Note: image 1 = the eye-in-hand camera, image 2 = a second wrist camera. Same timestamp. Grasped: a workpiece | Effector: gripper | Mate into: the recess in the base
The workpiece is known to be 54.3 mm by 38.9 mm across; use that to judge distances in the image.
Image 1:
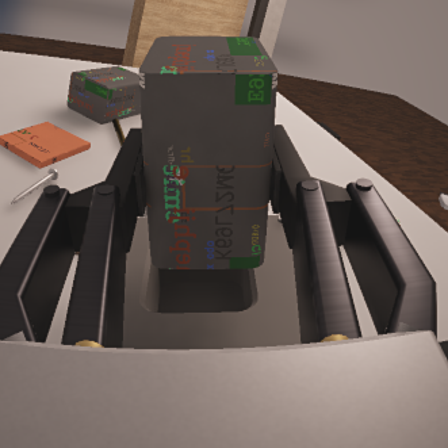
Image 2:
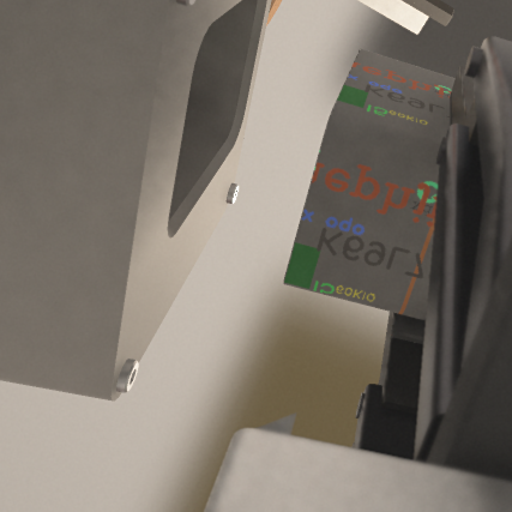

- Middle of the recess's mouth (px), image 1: (198, 263)
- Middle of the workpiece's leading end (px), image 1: (206, 224)
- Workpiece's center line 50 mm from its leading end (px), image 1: (207, 100)
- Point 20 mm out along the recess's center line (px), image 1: (197, 224)
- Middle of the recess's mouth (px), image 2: (224, 97)
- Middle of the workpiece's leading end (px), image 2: (325, 154)
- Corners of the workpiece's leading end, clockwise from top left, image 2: (361, 44), (324, 178), (279, 293), (328, 117)
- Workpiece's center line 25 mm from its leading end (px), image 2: (431, 184)
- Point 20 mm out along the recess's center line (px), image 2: (311, 120)
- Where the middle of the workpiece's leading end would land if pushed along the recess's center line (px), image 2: (211, 125)
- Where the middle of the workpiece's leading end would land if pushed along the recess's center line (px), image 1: (208, 274)
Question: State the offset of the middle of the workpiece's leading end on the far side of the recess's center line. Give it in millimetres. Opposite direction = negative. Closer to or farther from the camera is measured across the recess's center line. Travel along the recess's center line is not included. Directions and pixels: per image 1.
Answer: -7.8
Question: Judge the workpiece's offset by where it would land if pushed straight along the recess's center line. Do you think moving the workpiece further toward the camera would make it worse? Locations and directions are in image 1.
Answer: Yes
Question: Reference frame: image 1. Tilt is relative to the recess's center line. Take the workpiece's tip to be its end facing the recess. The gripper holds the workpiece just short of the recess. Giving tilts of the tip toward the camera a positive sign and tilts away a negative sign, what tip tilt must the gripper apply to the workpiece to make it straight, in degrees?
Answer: +2°
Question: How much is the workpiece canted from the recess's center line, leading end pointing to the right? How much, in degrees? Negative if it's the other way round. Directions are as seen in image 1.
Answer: -1
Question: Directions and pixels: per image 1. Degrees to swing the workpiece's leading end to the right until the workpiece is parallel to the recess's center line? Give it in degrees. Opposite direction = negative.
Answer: 1
